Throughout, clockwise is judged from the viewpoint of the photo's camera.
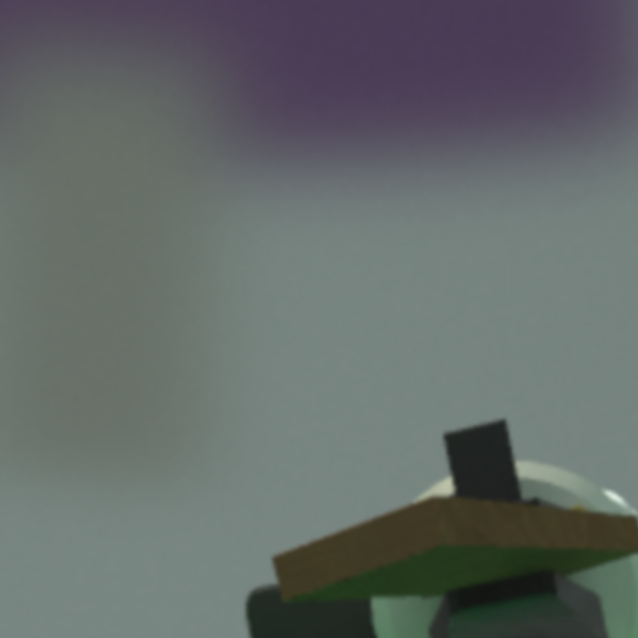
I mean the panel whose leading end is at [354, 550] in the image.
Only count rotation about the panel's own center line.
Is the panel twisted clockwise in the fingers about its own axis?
no
